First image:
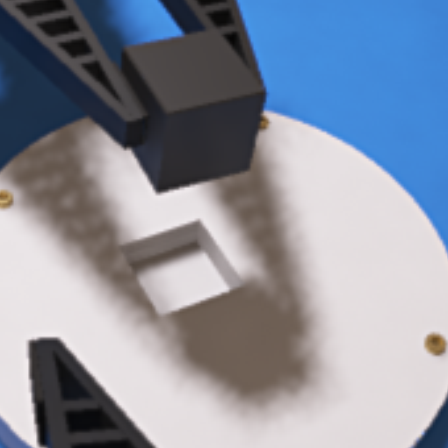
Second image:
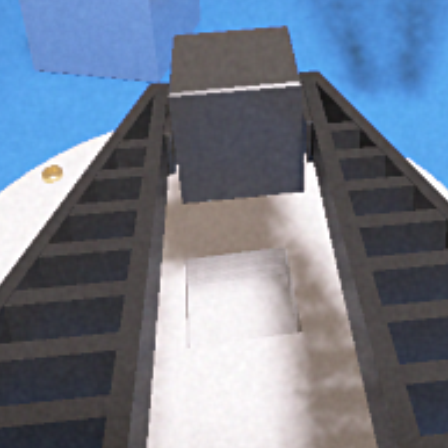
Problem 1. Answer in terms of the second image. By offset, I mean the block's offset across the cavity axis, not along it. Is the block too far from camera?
No

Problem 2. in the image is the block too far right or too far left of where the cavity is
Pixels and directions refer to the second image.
too far right

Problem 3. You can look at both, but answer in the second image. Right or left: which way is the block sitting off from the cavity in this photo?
right

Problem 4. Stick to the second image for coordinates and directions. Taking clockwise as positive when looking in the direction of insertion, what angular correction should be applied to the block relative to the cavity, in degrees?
-3°

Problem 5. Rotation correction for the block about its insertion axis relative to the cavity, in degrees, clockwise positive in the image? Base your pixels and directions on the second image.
-3

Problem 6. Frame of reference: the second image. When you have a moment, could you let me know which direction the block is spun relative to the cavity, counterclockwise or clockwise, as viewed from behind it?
Clockwise
